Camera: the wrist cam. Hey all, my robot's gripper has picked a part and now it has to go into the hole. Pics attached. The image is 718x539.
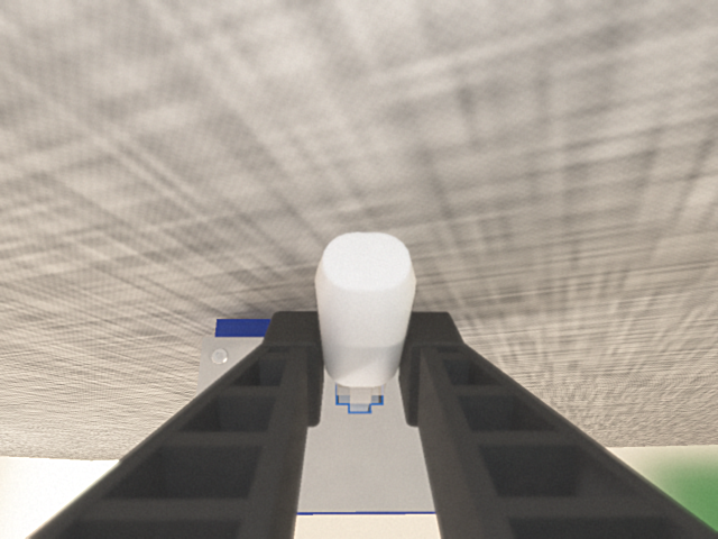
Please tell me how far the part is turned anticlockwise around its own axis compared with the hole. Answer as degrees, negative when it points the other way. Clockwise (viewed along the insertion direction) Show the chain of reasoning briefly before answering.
Across its leading end, its midline runs from (337, 382) to (383, 382)
Matched to the hole, that would run from (337, 382) to (383, 382)
So it's rolled about 0°
Answer: 0
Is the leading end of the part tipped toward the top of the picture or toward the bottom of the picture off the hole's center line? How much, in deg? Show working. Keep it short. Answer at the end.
Leading end at (360, 382)
50 mm back along its center line: (365, 277)
If it were straight, that would be at (366, 323)
The difference has a component of 47.4 px toward the top of the picture
At about 5.75 px/mm, that's 47.4 / 5.75 = 8.2 mm
Its tail end leans asin(8.2 / 50) = 9° that way, so its leading end points toward the bottom of the picture
Answer: 9° down
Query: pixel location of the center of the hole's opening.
(359, 390)
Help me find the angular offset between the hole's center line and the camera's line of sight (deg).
10
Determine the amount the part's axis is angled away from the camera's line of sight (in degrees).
20
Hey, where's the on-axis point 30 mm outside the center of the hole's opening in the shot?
(362, 365)
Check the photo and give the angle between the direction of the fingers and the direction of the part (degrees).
49
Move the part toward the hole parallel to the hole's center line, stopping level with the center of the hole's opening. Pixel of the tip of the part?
(359, 390)
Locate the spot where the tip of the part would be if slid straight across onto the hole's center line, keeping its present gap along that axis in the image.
(360, 382)
